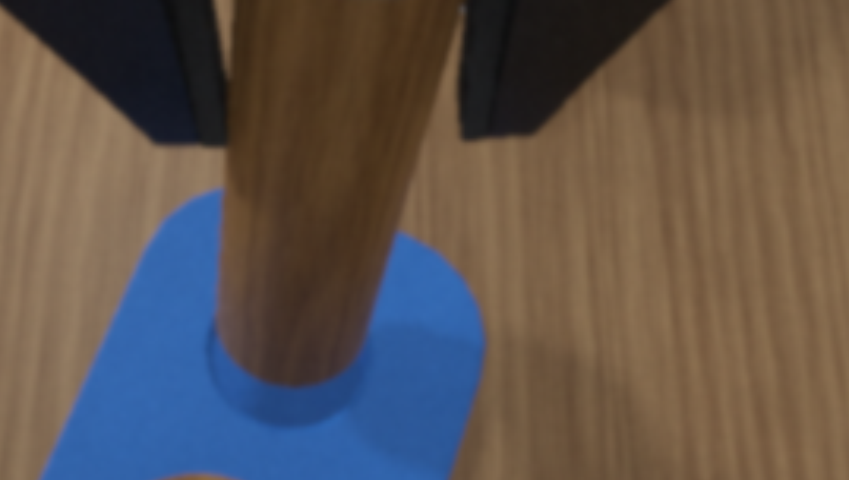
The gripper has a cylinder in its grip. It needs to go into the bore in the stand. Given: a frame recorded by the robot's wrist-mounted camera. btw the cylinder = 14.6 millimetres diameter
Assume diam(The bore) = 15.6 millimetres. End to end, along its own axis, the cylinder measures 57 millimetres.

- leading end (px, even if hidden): (290,326)
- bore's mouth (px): (290,351)
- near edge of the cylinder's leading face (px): (272,374)
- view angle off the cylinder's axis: 27°
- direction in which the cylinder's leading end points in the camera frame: [-0.11, 0.48, 0.87]
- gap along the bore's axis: 7 mm
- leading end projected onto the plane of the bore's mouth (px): (282,350)
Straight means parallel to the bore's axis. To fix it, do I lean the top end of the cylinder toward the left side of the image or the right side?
Right side
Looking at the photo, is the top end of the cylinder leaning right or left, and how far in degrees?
Left, 5°
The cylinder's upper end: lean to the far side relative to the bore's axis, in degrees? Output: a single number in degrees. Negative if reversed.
5
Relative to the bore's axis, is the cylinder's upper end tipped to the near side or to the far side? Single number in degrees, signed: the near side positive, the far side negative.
-5
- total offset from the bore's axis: 1 mm
